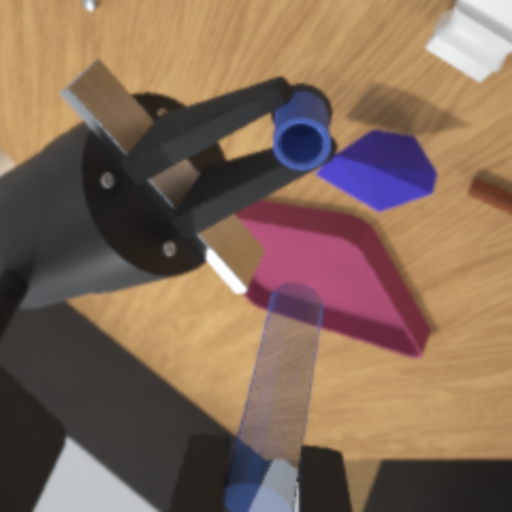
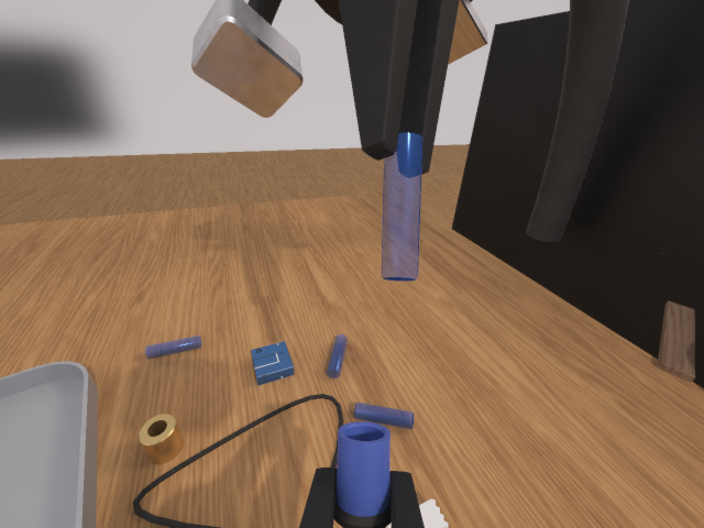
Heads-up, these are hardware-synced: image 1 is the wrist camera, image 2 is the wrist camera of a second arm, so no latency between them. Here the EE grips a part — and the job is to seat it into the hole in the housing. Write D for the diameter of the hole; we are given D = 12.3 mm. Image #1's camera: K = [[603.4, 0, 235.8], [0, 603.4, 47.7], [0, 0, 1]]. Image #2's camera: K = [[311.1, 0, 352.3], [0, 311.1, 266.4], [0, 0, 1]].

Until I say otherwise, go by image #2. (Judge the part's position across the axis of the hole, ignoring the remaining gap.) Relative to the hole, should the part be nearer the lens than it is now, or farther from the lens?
Farther

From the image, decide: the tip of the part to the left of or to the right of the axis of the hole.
right

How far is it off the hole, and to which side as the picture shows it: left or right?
10.2 mm to the right

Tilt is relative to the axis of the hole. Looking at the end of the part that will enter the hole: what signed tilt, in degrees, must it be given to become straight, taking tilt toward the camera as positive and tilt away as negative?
10.7°
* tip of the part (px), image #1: [297, 300]
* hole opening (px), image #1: [301, 144]
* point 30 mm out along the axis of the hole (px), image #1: [302, 202]
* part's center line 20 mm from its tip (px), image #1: [281, 384]
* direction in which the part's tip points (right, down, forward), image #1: [0.24, -0.41, 0.88]
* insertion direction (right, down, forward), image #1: [0.10, -0.31, 0.95]
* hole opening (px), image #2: [364, 431]
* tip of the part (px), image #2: [399, 279]
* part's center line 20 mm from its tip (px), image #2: [401, 211]
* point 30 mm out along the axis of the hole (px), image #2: [365, 333]
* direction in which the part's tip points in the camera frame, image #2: [-0.02, 1.00, 0.07]
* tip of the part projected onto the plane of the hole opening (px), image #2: [398, 445]
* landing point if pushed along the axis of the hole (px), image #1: [297, 184]

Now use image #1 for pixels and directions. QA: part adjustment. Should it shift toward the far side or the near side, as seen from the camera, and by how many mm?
Near side, 12.9 mm

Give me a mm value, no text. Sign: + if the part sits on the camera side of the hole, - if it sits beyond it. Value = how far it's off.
-12.9

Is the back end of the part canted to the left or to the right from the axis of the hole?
left

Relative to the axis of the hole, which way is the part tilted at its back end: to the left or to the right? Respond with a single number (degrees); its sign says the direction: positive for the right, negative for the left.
-8.6
